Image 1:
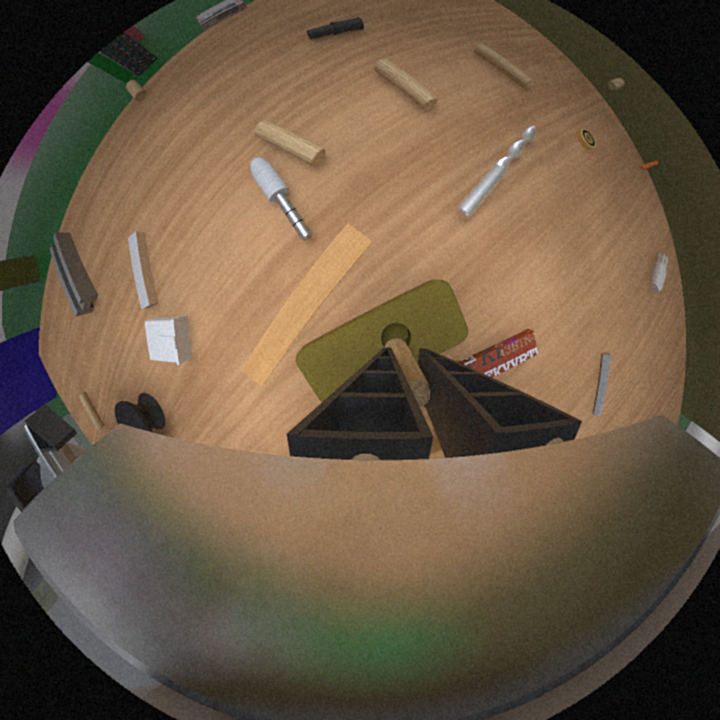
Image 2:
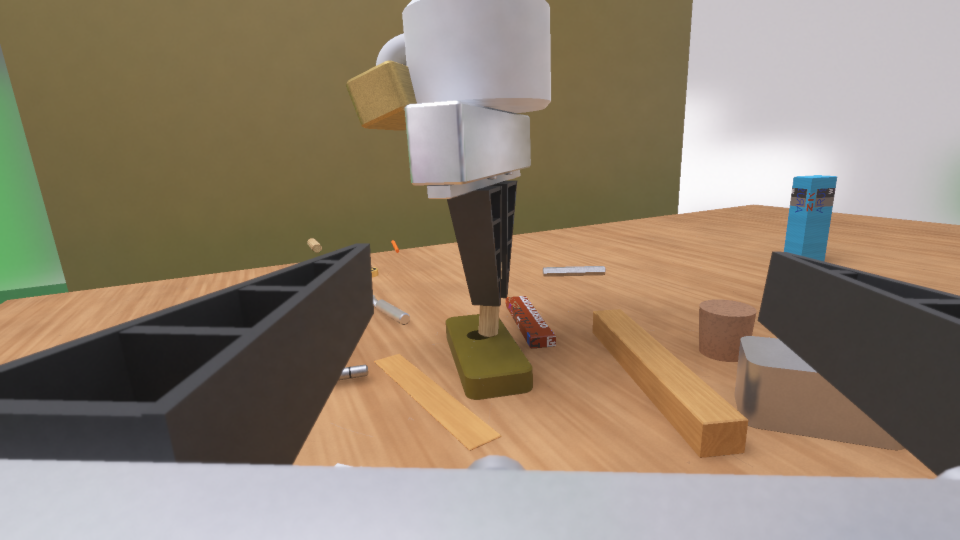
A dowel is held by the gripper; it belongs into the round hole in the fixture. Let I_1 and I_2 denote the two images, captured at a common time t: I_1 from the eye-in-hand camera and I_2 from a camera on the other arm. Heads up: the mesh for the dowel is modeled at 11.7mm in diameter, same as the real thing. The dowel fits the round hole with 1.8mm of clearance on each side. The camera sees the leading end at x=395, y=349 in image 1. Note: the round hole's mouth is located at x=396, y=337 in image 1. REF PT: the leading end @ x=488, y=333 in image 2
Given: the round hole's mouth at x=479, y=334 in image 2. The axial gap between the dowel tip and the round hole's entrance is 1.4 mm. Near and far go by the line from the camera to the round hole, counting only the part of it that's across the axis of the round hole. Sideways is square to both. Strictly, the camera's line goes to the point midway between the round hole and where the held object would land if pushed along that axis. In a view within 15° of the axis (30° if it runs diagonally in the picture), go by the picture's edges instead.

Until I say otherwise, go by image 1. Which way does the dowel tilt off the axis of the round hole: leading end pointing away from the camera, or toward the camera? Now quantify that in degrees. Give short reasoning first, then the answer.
Leading end at x=395, y=349
30 mm back along its center line: x=407, y=376
If it were straight, that would be at x=404, y=371
The difference has a component of 6.1 px away from the camera
At about 2.35 px/mm, that's 6.1 / 2.35 = 2.6 mm
Its back end leans asin(2.6 / 30) = 5° that way, so its leading end points toward the camera
=> toward, 5°
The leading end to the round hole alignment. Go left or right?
right
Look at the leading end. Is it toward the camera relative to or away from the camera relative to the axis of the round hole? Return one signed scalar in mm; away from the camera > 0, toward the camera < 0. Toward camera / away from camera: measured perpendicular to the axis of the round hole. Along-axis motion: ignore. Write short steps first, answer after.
Image 1: leading end at x=395, y=349, round hole at x=396, y=337
Image 2: leading end at x=488, y=333, round hole at x=479, y=334
Let g be the gap along the axis, d the offset away from image 1's camera, and s the offset to the right in image 1
s ≈ -2.7 mm
In image 1 it looks 5.1 mm out along the axis: 0.27 g + 0.96 d + 0.04 s = 5.1
In image 2 it looks 0.5 mm out along the axis: 0.92 g + 0.06 d + 0.38 s = 0.5
Solving: g = 1.3 mm, d = 5.1 mm
=> +5.1
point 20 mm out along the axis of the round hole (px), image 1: x=401, y=348
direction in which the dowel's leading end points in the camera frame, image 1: [-0.03, -0.39, 0.92]
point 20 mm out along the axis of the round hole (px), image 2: x=477, y=303
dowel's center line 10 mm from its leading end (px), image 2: x=489, y=317
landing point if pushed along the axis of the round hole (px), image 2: x=488, y=335
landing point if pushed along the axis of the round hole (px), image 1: x=395, y=348
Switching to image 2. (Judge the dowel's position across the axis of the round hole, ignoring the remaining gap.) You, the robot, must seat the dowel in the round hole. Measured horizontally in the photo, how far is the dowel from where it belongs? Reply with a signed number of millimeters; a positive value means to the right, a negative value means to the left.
+5.4 mm
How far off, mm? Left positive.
-5.4 mm
